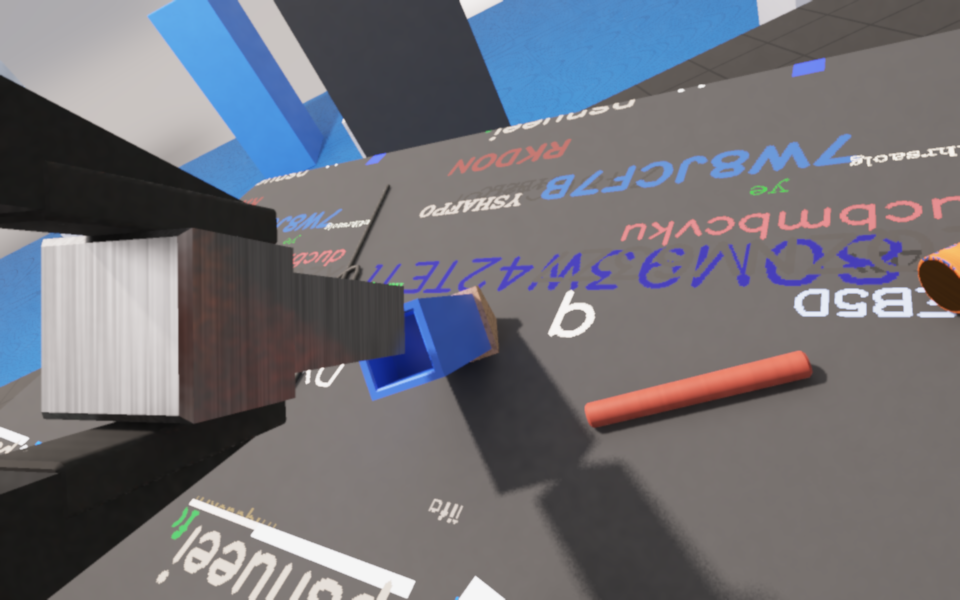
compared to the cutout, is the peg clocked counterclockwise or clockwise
clockwise
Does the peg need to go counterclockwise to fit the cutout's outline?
Yes
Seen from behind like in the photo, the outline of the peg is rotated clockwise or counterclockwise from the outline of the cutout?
clockwise
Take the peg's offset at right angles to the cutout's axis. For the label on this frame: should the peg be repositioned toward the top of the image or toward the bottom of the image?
Bottom
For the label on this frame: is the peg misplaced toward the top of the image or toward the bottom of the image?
Top
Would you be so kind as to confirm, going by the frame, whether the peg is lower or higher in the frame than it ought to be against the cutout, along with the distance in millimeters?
Higher, 7.8 mm
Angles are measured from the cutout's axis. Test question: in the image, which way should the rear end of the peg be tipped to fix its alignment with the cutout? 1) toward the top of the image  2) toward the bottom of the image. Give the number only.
2
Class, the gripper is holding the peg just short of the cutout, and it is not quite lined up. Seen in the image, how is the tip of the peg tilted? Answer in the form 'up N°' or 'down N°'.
down 3.7°
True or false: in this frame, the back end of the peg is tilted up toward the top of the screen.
True
